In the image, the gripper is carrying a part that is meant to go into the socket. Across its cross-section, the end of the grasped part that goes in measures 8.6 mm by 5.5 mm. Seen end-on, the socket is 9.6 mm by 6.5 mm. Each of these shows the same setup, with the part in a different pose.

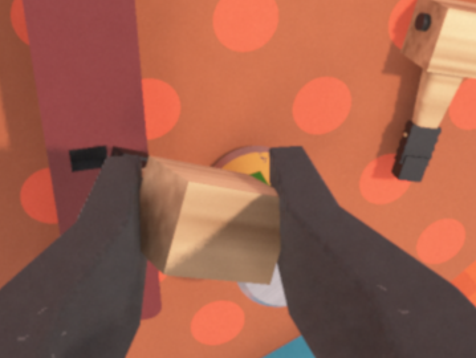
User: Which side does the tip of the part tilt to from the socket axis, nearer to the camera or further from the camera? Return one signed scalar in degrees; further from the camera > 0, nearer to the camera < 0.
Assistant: 9
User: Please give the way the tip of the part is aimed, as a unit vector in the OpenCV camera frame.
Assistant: [-0.46, -0.23, 0.85]
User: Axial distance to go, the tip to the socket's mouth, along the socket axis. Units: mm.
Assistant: 7.9 mm

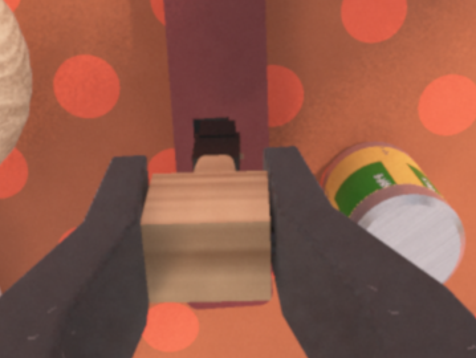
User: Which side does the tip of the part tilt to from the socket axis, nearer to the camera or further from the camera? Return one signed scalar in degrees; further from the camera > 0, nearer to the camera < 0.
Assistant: -6
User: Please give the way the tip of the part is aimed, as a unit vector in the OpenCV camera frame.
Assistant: [0.02, -0.45, 0.90]
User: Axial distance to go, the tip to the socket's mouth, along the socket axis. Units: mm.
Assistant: 10.4 mm

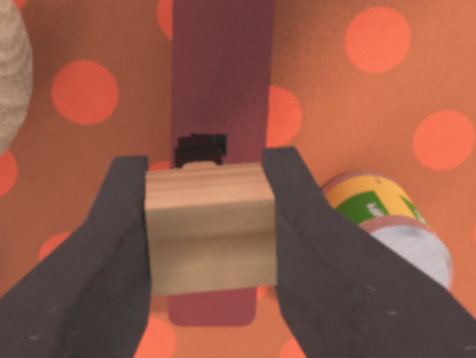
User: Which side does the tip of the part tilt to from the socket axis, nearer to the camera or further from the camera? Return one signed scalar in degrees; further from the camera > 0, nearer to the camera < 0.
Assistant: 0
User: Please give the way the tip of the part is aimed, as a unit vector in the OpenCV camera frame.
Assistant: [-0.11, -0.33, 0.94]
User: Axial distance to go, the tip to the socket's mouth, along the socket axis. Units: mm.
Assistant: 7.8 mm

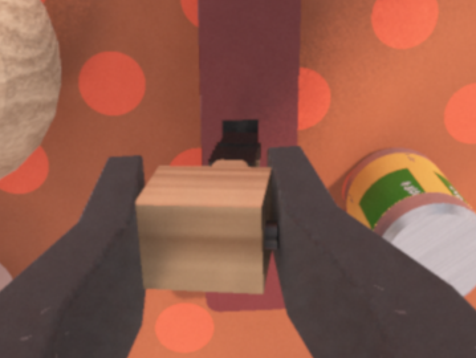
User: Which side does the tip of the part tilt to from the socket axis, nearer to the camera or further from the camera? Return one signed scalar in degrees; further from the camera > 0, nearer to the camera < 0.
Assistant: 3
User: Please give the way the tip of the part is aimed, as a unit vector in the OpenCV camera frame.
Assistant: [0.14, -0.35, 0.93]
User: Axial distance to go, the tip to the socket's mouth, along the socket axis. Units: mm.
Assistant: 8.1 mm

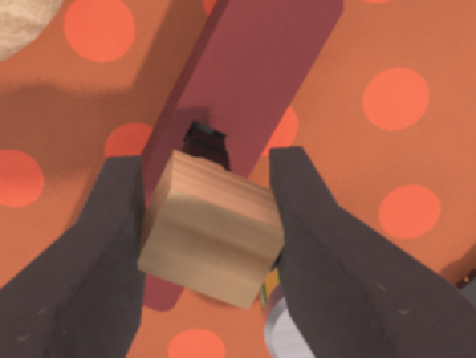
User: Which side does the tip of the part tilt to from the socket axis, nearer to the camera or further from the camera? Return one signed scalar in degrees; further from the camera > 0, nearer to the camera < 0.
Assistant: 5
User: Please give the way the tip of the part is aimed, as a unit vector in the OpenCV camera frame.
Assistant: [-0.06, -0.35, 0.93]
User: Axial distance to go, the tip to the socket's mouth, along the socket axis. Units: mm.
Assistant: 2.7 mm

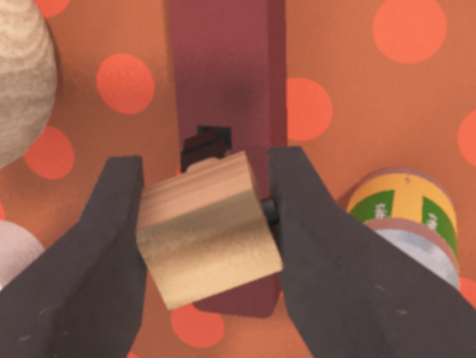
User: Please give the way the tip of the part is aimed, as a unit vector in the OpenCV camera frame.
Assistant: [-0.06, -0.35, 0.93]
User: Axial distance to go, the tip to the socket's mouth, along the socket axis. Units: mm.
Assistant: 11.2 mm

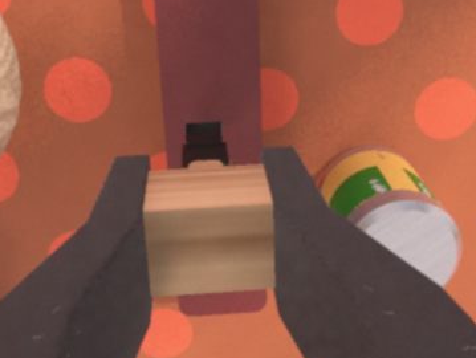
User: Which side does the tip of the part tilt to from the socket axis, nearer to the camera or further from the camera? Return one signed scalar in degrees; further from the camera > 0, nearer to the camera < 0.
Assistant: 0
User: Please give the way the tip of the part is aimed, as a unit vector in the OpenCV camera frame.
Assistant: [-0.06, -0.35, 0.93]
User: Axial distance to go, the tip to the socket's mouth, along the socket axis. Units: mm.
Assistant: 6.7 mm

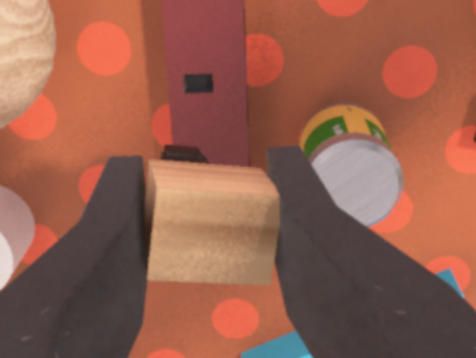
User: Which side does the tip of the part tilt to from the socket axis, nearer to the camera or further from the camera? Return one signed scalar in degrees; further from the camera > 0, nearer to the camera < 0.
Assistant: 10
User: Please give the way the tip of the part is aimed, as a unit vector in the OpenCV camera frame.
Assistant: [-0.18, -0.25, 0.95]
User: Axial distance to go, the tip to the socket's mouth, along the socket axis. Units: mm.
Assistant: 56.7 mm
